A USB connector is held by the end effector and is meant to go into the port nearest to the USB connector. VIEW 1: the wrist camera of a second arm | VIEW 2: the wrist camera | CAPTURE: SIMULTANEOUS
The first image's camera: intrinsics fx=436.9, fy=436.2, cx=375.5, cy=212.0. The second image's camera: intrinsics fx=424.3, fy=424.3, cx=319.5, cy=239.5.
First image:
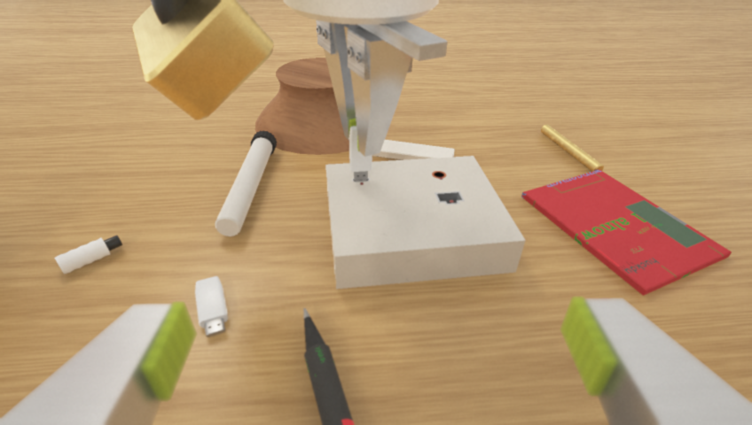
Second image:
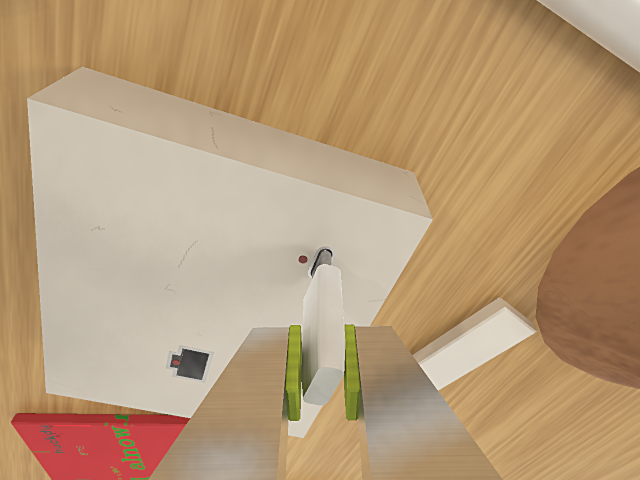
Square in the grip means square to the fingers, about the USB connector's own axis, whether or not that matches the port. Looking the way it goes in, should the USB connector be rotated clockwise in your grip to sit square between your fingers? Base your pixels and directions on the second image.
No
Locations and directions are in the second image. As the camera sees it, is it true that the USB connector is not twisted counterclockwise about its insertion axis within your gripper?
Yes
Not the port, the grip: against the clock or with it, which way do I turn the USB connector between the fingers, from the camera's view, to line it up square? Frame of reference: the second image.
against
